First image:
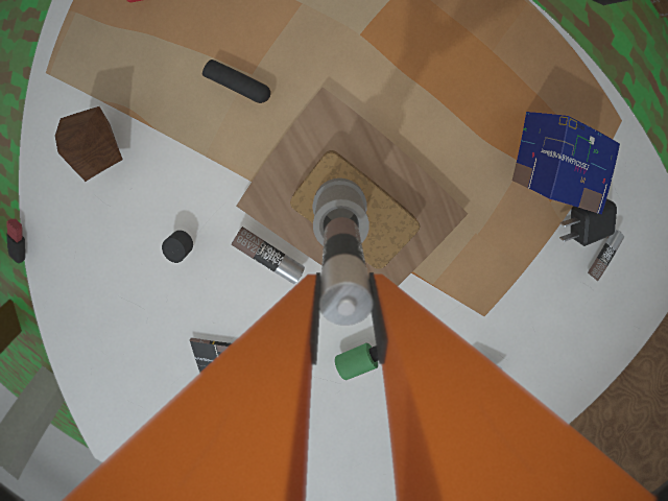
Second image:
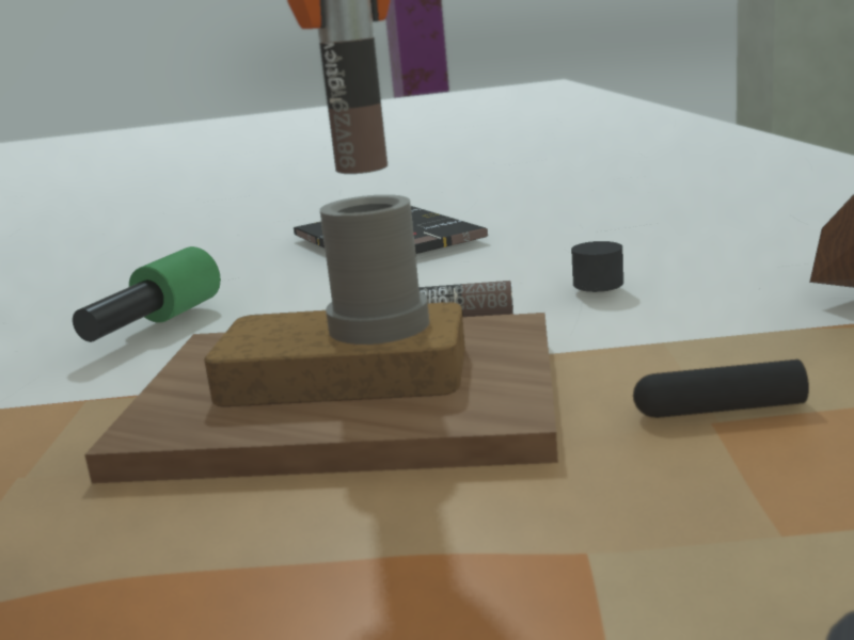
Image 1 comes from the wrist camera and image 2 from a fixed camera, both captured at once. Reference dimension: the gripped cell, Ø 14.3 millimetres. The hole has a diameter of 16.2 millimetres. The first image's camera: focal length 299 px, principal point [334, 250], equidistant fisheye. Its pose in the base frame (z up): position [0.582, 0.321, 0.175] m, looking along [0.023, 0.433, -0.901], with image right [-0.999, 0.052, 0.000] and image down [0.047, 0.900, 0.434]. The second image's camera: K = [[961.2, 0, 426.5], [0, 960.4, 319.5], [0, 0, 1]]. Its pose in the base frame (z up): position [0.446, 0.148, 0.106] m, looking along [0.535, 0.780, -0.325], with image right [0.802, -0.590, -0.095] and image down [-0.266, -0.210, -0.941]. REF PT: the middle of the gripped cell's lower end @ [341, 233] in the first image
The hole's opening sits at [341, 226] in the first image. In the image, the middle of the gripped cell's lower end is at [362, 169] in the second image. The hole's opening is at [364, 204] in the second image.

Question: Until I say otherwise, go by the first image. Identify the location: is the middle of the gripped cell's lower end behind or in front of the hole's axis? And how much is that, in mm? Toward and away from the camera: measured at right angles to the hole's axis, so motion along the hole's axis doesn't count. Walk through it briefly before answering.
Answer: The first image: tip at [341, 233], hole at [341, 226]
The second image: tip at [362, 169], hole at [364, 204]
Let g be the gap along the axis, d the offset away from the first image's camera, and s the offset to the right in the first image
s ≈ 0.1 mm
In the first image it looks 2.8 mm out along the axis: 0.36 g + 0.93 d = 2.8
In the second image it looks 9.5 mm out along the axis: 0.98 g + 0.17 d - 0.11 s = 9.5
Solving: g = 9.8 mm, d = -0.8 mm
Answer: in front, 0.8 mm
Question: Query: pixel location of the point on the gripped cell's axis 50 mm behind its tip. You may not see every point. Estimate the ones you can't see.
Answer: [346, 306]
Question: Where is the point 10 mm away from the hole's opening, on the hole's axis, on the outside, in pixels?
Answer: [341, 235]
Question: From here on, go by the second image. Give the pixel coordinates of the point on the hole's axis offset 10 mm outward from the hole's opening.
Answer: [360, 168]
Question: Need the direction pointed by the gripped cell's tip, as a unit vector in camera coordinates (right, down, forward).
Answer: [0.09, 0.94, 0.33]
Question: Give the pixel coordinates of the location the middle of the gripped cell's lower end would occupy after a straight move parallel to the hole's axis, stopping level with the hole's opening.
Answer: [366, 205]
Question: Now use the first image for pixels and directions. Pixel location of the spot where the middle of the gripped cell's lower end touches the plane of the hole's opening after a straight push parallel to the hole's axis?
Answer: [341, 224]
